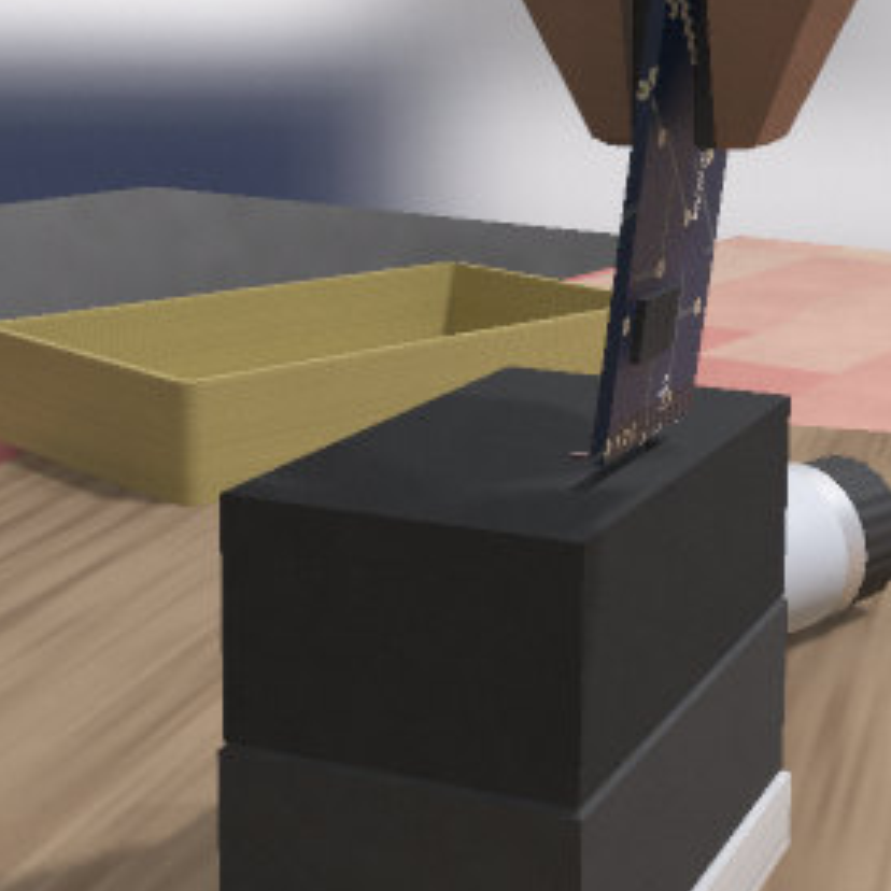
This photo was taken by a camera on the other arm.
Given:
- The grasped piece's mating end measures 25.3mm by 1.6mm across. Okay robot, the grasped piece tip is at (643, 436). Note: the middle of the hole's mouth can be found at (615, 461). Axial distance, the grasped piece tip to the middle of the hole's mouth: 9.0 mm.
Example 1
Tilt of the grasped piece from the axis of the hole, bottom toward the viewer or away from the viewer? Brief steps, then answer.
If it were straight, the grasped piece would be seen about 76° from end-on
It's seen about 73° from end-on
Its tail end leans 76 - 73 = 3° toward the viewer, so its bottom points away from the viewer
Answer: away

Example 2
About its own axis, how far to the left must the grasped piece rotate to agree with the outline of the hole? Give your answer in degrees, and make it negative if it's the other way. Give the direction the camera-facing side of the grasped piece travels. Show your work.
Across its bottom, its midline runs from (636, 434) to (650, 438)
Matched to the hole, that would run from (636, 434) to (650, 438)
So it's rolled about 0°
Answer: 0

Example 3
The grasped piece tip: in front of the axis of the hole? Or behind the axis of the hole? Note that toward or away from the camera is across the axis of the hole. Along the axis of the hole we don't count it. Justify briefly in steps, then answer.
Bottom at (643, 436), hole at (615, 461)
Gap along the axis ≈ 9.0 mm
Pushed straight in, it lands at (641, 519)
Its miss has a component of 57.8 px toward the viewer
Scale that way ≈ 2.49 px/mm
Offset = 57.8 / 2.49 = 23.2 mm
Answer: in front

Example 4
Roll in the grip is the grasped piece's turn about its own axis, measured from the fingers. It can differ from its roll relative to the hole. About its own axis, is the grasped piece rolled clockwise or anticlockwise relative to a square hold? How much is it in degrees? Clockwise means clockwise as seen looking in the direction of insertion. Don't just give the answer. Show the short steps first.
Across its bottom, its midline runs from (636, 434) to (650, 438)
Square in the fingers, that would run from (636, 434) to (650, 438)
So it's rolled about 0°
Answer: 0°

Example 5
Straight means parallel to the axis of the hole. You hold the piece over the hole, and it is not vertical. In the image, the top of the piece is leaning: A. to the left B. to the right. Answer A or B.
B

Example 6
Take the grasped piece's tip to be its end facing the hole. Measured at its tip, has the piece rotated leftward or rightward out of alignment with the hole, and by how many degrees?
Leftward, 6°

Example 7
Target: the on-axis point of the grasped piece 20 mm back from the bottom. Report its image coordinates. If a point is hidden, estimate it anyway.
(668, 250)

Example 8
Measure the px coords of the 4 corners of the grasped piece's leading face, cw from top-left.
(589, 463), (677, 409), (691, 412), (604, 467)

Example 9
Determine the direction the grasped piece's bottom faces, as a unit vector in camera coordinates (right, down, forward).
[-0.14, 0.97, 0.20]

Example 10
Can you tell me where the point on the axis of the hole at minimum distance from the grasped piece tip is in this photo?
(617, 386)

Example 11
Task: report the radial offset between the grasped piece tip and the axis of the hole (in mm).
23.4

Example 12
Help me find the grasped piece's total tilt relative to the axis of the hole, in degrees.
7
